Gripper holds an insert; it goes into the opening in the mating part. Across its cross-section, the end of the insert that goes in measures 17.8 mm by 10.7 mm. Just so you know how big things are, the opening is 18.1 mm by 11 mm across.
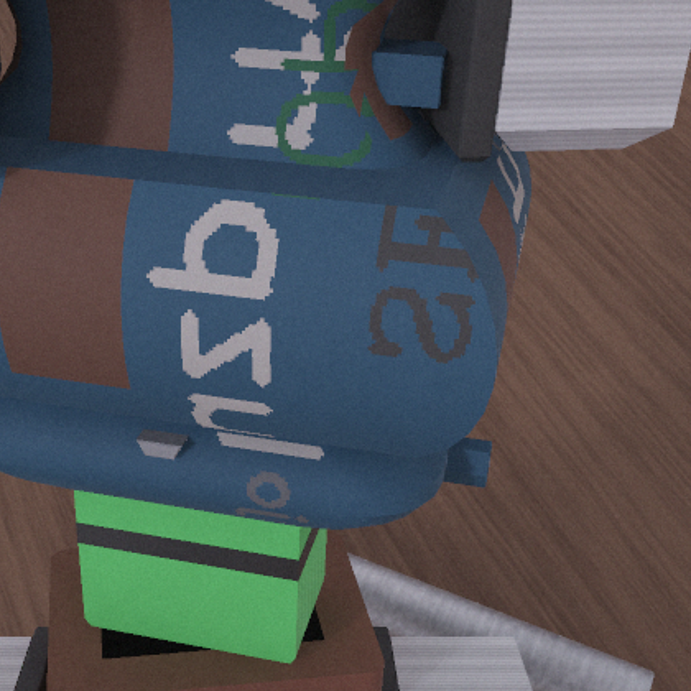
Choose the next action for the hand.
Turn the insert 23 degrees counterclockwise, as seen from its tail end. Then push it straight in.
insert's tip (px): (207, 606)
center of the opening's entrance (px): (208, 606)
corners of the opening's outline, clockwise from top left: (99, 575), (301, 560), (324, 640), (102, 659)
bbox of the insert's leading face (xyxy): [91, 555, 318, 663]
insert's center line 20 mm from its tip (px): (204, 398)
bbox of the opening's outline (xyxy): [99, 560, 324, 659]
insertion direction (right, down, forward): [-0.02, 0.86, 0.51]
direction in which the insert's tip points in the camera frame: [-0.02, 0.86, 0.51]

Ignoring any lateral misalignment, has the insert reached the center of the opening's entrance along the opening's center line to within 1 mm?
yes
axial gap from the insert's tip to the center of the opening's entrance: 0.1 mm
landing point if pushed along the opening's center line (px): (207, 607)
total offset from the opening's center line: 0.1 mm
